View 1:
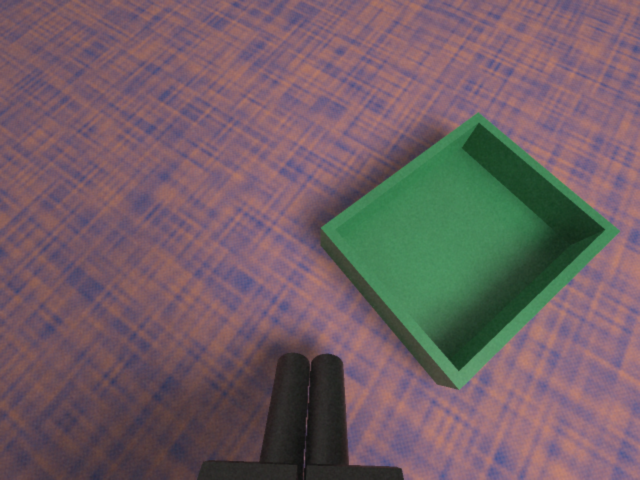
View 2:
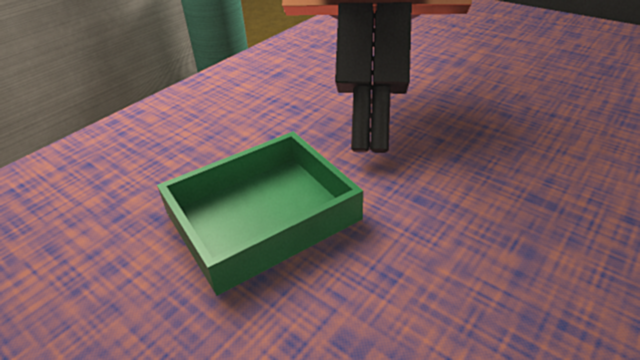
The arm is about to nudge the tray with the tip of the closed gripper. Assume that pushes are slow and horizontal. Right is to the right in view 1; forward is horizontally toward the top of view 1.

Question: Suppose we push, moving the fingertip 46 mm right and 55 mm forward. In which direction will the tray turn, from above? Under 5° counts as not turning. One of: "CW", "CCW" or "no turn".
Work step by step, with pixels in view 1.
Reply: The push goes from (310, 362) to (419, 223).
In view 1, it goes mostly up.
The center of mass is at (455, 241). Projected to the push's height, it's at (460, 238).
The push's line passes left of the center of mass.
Pushing up, left of the center of mass, turns it clockwise.
Answer: CW

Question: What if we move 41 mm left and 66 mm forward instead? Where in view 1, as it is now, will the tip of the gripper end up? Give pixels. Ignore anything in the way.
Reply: (218, 199)

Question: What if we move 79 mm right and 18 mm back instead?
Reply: (538, 419)
